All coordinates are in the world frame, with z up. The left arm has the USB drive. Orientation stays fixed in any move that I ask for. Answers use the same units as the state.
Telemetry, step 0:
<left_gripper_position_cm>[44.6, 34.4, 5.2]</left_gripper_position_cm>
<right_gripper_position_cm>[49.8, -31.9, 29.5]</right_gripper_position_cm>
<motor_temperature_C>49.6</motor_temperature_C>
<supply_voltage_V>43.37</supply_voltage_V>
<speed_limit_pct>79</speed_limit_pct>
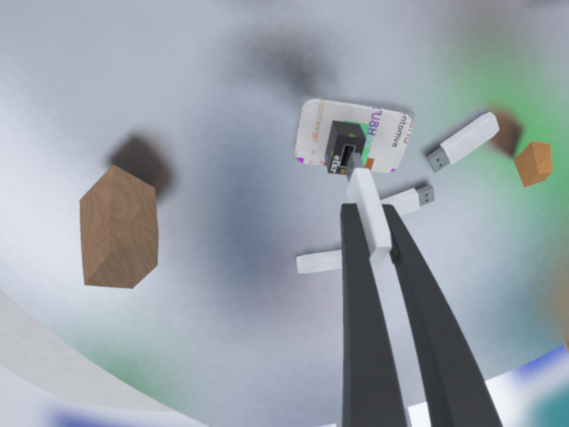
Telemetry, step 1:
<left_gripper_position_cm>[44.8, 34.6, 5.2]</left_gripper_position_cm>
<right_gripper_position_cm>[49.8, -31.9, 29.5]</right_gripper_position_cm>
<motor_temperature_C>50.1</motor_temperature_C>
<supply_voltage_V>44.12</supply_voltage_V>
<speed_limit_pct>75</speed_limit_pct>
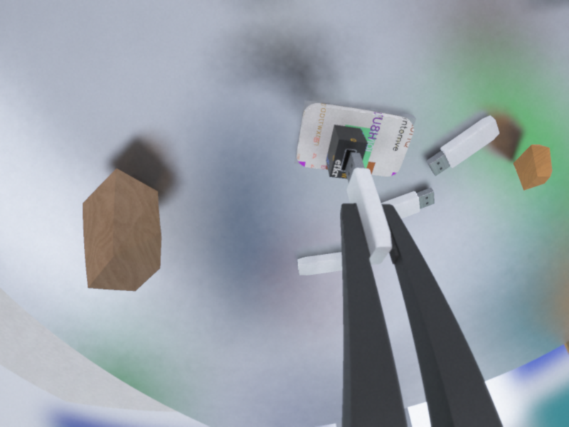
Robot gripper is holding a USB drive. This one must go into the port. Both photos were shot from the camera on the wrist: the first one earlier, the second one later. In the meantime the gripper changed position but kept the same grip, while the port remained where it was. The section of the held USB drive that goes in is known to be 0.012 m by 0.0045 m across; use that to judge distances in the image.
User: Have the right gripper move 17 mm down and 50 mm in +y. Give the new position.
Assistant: [49.8, -26.9, 27.8]
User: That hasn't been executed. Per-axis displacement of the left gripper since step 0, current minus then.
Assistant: [0.2, 0.2, 0.0]
